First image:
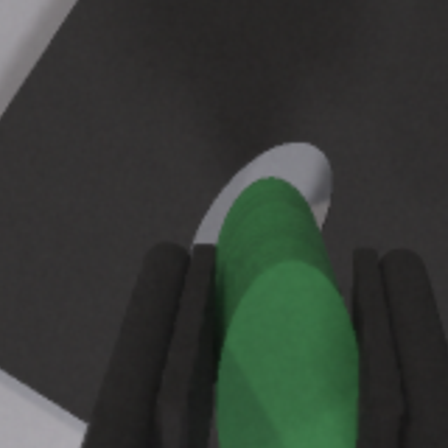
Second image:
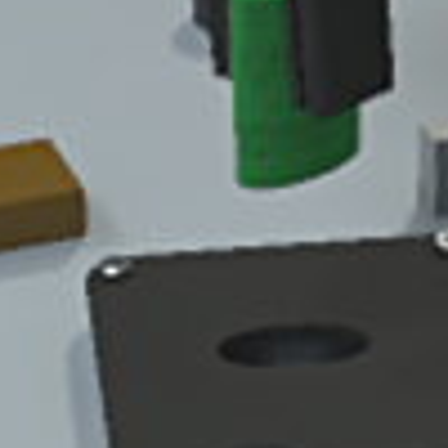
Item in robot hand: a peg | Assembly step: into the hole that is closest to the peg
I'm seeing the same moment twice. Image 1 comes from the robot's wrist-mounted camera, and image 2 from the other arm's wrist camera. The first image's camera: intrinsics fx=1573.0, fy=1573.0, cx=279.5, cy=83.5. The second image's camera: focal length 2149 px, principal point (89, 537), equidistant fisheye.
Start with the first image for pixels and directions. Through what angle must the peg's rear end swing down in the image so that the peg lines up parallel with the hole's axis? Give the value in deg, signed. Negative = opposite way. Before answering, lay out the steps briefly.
Leading end at (268, 289)
30 mm back along its center line: (287, 391)
If it were straight, that would be at (277, 376)
The difference has a component of 15.5 px down in the image
At about 11.67 px/mm, that's 15.5 / 11.67 = 1.3 mm
Its rear end leans asin(1.3 / 30) = 2° that way, so its leading end points up in the image
So: -2

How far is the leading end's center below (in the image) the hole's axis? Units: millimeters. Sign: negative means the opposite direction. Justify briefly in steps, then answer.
Leading end at (268, 289), hole at (259, 232)
Gap along the axis ≈ 33.1 mm
Pushed straight in, it lands at (261, 224)
Its miss has a component of 7.7 px up in the image
Scale that way ≈ 7.99 px/mm
Offset = 7.7 / 7.99 = 1.0 mm
So: -1.0

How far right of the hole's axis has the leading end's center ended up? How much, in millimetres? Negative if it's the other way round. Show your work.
Leading end at (268, 289), hole at (259, 232)
Gap along the axis ≈ 33.1 mm
Pushed straight in, it lands at (261, 224)
Its miss has a component of 2.3 px right
Scale that way ≈ 8.12 px/mm
Offset = 2.3 / 8.12 = 0.3 mm
So: 0.3

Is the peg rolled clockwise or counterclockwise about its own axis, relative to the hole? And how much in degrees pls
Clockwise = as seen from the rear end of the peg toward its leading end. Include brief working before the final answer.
Across its leading end, its midline runs from (210, 289) to (326, 290)
Matched to the hole, that would run from (220, 259) to (316, 320)
So it's rolled about 33° counterclockwise
So: 33 degrees counterclockwise

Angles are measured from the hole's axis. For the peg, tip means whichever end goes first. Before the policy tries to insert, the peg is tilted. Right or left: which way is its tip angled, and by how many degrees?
Left, 2 degrees

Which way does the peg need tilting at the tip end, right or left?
Right
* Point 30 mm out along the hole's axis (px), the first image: (265, 291)
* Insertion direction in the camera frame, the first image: [-0.03, -0.11, 0.99]
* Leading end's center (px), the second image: (299, 160)
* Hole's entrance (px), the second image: (293, 345)
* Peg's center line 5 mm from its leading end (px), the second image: (299, 132)
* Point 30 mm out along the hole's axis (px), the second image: (293, 180)
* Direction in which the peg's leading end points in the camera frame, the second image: [0.07, 0.77, 0.63]
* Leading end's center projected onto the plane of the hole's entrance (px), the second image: (299, 344)
